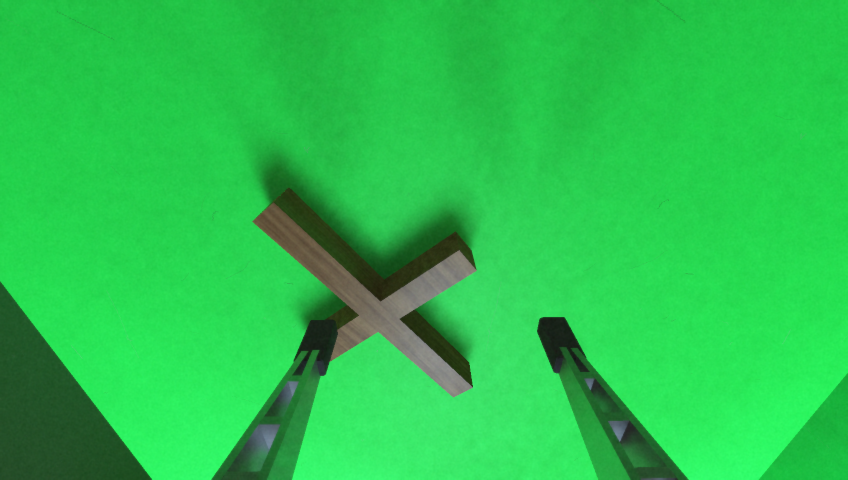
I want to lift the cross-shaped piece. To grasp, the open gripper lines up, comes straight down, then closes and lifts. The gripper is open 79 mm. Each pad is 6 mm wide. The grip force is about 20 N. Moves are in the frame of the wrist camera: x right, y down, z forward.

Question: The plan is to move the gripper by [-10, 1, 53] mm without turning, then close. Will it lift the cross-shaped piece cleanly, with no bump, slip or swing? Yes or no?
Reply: Yes
